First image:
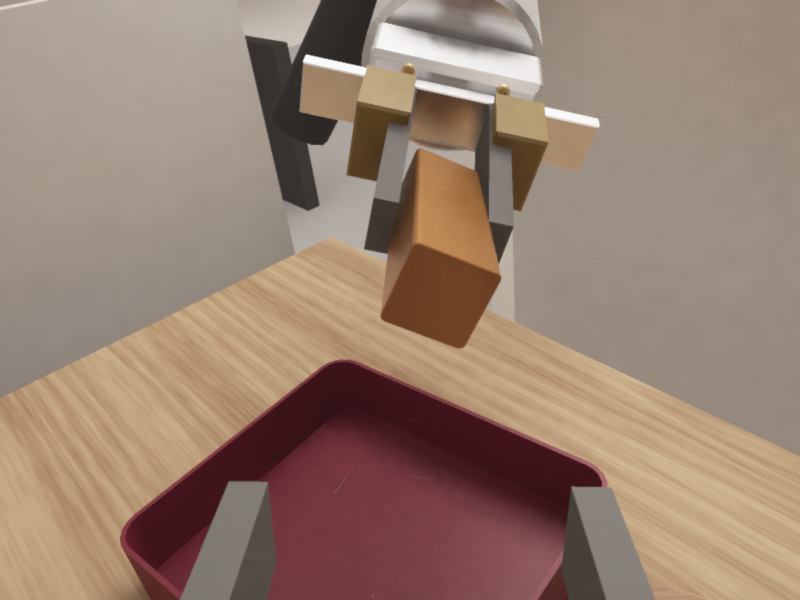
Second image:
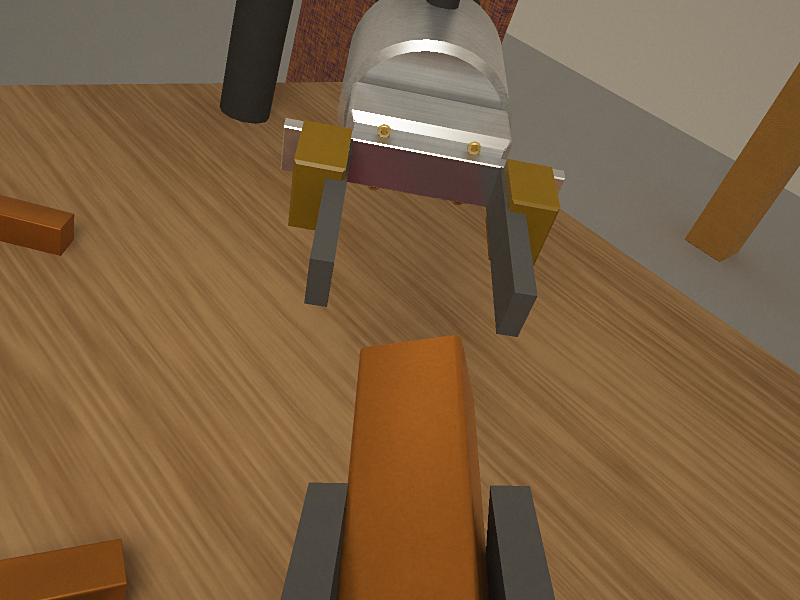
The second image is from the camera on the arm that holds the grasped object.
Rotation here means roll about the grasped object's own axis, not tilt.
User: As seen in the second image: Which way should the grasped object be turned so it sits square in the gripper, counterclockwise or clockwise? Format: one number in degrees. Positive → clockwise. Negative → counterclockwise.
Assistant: 11.0
